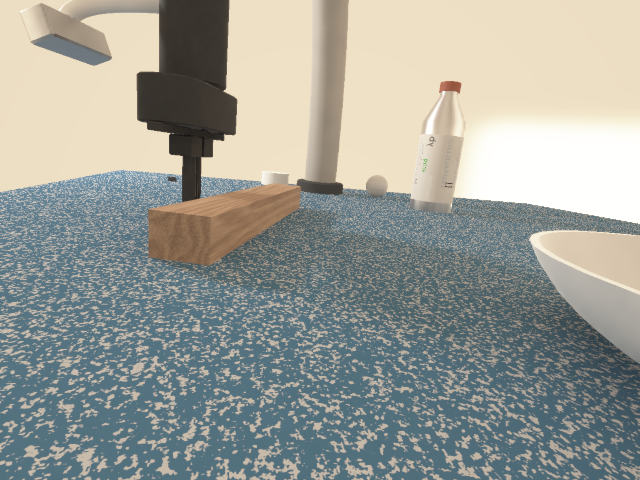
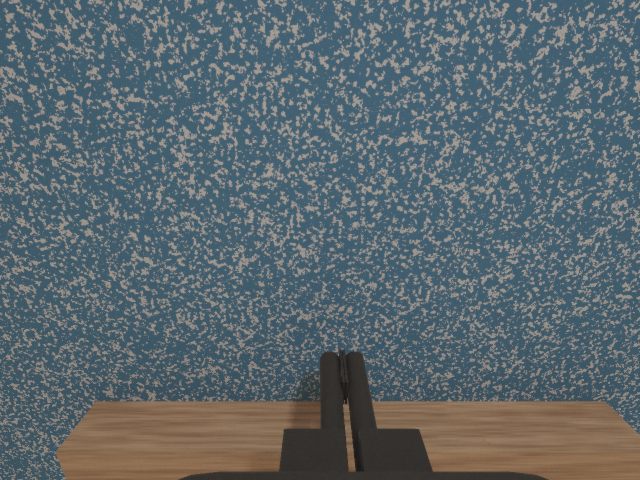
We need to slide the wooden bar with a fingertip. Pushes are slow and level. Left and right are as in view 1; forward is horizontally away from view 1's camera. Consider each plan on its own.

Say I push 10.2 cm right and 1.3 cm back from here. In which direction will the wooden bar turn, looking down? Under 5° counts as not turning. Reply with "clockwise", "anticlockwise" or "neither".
anticlockwise

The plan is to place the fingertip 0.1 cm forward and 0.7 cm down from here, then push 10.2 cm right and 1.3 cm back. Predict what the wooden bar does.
It slides, and turns counterclockwise by about 15° (seen from above).

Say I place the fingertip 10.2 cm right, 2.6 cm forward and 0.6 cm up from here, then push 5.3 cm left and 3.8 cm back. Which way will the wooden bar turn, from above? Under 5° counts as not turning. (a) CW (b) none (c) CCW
b

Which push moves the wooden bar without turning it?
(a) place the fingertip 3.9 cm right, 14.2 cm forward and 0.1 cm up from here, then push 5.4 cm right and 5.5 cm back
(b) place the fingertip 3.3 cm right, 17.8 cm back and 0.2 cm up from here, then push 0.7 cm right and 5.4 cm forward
(b)

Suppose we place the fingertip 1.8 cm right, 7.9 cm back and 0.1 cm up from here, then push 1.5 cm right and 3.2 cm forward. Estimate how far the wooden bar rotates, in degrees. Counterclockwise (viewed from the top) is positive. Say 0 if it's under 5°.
0

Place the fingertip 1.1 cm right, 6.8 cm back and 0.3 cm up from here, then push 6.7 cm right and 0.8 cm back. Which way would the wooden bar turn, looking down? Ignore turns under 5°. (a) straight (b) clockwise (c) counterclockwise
c

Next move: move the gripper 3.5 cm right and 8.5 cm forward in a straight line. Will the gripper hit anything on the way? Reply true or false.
false

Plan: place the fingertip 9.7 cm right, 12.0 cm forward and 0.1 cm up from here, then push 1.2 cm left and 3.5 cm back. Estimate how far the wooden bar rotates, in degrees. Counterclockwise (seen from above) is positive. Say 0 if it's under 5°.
0

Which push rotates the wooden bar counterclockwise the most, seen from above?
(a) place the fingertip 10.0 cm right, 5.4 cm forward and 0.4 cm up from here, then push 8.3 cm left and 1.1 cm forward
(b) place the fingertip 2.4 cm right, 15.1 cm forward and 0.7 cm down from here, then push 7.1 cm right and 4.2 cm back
(a)
